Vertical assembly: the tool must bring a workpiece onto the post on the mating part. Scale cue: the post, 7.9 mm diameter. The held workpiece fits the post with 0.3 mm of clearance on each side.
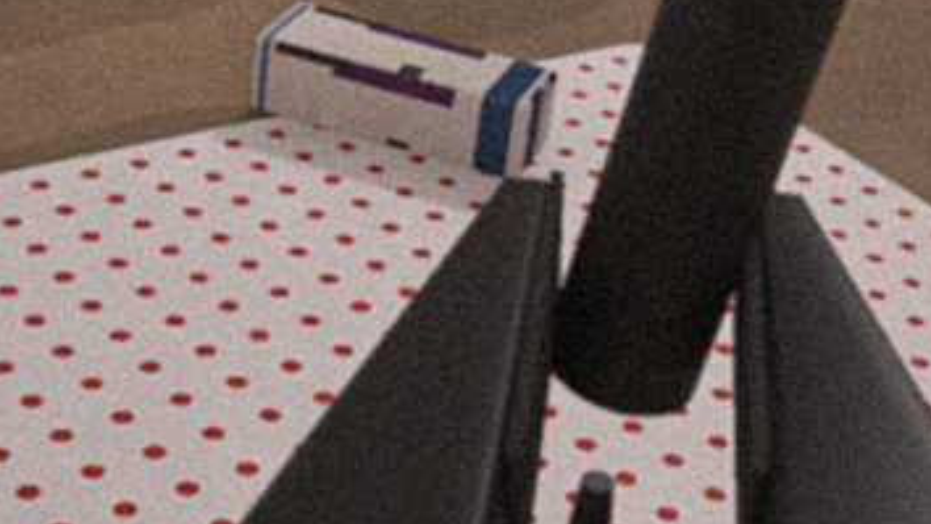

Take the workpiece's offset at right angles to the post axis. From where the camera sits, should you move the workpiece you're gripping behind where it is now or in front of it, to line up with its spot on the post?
In front
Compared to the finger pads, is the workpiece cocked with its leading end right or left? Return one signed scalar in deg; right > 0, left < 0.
-15
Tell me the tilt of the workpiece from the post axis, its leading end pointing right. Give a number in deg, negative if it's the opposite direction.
-8
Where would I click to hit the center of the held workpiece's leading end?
[617, 369]
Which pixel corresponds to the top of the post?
[598, 480]
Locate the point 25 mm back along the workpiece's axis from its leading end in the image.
[734, 49]
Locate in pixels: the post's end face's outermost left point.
[581, 477]
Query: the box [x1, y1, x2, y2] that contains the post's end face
[581, 470, 615, 491]
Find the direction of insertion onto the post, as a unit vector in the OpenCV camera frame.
[-0.16, 0.90, 0.41]
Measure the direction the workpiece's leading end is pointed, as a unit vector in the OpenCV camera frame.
[-0.30, 0.86, 0.41]
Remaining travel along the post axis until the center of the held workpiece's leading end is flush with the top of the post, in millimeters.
8.0 mm
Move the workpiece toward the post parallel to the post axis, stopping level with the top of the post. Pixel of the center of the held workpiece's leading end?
[599, 465]
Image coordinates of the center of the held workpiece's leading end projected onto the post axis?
[616, 383]
